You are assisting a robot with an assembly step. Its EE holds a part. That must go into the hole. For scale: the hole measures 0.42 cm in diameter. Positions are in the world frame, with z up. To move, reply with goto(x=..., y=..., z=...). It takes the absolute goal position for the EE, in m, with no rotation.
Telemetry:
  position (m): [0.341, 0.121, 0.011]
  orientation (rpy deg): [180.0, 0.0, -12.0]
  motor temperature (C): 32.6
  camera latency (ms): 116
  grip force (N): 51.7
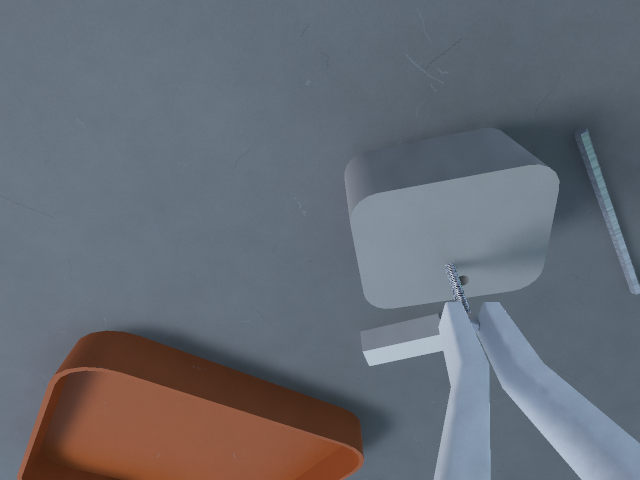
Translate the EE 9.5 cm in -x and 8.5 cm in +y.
goto(x=0.246, y=0.206, z=0.011)

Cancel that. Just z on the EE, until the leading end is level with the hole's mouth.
goto(x=0.341, y=0.121, z=0.011)
